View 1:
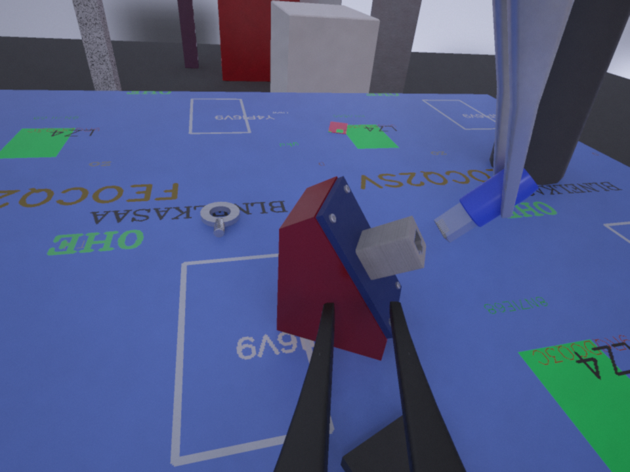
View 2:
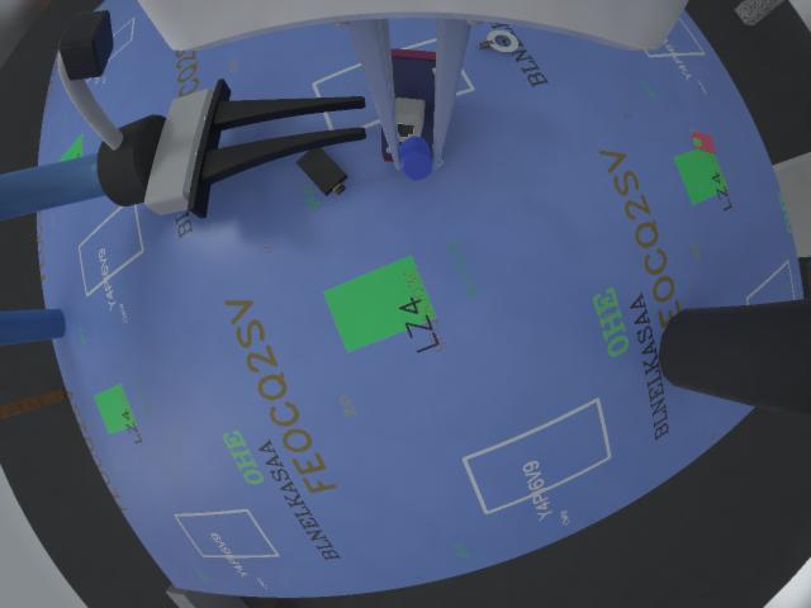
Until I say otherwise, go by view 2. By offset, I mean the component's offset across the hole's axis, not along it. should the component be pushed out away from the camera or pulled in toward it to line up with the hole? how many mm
pulled in toward the camera, 1 mm
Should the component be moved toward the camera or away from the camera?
toward the camera
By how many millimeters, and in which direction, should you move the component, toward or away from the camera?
1 mm toward the camera
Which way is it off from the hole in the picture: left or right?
Right
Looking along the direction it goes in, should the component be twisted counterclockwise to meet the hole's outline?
No.
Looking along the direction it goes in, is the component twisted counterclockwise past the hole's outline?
Yes.
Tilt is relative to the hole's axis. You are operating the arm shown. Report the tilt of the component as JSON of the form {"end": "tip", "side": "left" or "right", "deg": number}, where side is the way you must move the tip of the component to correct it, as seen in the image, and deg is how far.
{"end": "tip", "side": "right", "deg": 7}
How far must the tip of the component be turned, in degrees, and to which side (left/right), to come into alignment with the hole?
7 degrees, right
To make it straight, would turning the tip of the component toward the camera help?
Yes
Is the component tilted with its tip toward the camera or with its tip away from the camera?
It's tilted 17° with its tip away from the camera.
